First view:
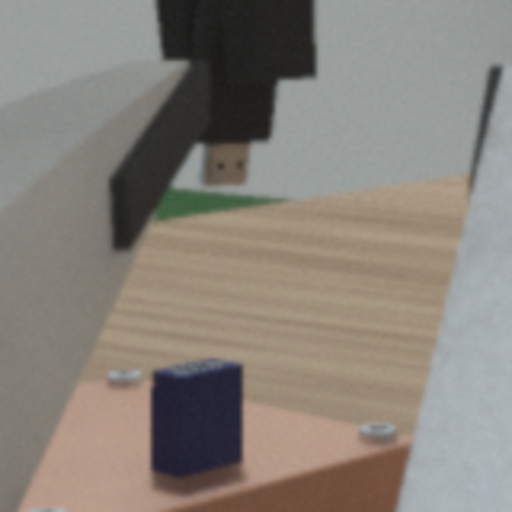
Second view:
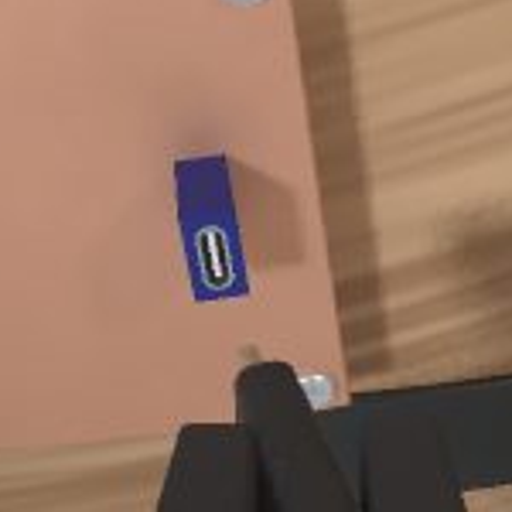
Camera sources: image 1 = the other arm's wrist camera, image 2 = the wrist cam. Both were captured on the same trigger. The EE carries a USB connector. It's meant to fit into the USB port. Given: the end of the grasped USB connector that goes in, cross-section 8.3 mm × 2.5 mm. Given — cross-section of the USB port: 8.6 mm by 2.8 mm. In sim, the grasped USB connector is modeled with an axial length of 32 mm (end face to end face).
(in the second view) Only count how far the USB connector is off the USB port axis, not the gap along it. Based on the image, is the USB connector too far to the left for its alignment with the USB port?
No
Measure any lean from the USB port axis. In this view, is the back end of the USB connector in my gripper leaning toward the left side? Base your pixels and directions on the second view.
No
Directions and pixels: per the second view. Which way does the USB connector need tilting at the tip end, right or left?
Right
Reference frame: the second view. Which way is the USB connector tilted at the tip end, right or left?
Left
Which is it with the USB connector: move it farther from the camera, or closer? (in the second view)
Move it farther from the camera, 3 mm.
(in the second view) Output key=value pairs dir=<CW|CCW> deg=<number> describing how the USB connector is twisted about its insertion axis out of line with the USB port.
dir=CW deg=6.0
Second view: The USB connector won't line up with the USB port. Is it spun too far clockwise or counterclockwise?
It's spun 6.0° too far clockwise.
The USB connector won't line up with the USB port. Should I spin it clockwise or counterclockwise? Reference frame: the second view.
Spin it 6.0° counterclockwise.
